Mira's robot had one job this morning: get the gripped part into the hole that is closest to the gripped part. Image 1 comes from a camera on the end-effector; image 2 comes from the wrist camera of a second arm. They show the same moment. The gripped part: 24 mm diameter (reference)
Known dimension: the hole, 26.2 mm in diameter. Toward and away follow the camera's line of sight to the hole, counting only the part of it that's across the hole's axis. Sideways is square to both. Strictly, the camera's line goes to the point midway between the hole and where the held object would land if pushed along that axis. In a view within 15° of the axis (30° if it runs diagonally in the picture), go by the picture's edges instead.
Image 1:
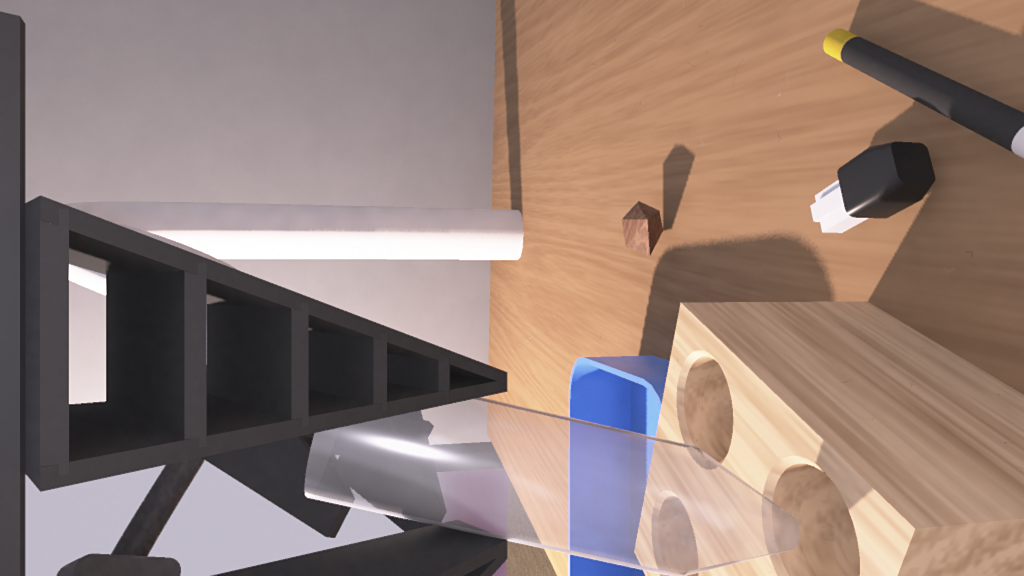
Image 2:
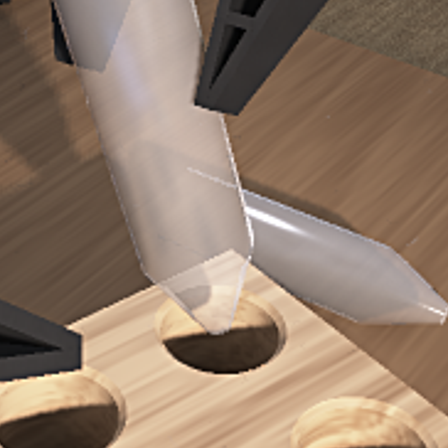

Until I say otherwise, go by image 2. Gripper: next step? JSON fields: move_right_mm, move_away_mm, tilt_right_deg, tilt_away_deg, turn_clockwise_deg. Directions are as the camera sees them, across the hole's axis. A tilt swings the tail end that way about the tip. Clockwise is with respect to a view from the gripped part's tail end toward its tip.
{"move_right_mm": 0.5, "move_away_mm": 1.3, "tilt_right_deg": 16, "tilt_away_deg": 3, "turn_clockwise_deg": 0}
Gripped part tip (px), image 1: [791, 533]
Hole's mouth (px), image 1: [805, 535]
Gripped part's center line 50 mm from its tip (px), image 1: [538, 477]
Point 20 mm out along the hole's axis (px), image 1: [709, 543]
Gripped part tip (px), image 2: [218, 324]
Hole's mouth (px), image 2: [220, 327]
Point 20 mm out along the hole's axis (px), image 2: [227, 256]
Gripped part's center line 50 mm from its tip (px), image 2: [164, 138]
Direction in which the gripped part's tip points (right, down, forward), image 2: [0.26, 0.76, 0.59]
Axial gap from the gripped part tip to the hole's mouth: 2.0 mm
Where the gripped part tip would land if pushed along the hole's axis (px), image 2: [217, 331]
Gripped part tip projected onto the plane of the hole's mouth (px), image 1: [800, 532]
